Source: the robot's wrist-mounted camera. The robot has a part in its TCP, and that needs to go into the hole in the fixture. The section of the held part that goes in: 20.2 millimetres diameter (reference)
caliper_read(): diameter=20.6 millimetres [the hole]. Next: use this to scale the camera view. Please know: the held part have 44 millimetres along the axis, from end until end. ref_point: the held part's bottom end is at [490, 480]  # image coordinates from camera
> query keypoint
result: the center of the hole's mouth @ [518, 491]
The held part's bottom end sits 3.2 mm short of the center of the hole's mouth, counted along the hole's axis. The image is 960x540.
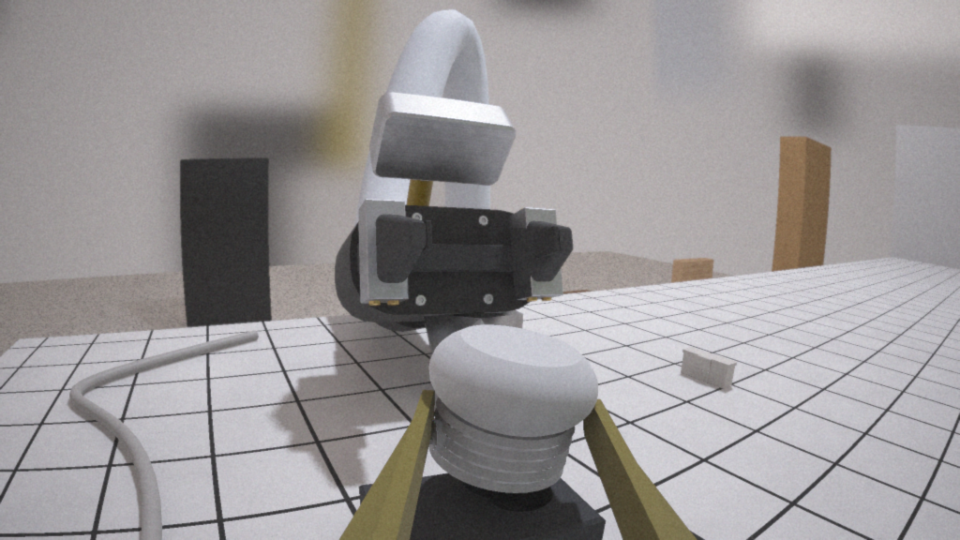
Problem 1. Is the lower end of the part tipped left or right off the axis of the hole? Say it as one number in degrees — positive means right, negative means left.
-8.4
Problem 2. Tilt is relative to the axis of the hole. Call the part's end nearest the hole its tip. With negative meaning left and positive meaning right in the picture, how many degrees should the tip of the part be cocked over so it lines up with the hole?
8.4°
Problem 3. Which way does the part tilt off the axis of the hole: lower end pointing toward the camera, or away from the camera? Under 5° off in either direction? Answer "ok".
ok
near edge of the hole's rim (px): [518, 511]
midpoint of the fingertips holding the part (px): [510, 408]
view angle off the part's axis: 58.1°
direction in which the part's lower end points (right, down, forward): [-0.18, 0.97, 0.17]
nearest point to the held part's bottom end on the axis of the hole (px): [519, 483]
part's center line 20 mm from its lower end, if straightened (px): [493, 421]
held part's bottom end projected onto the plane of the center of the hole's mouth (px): [490, 489]
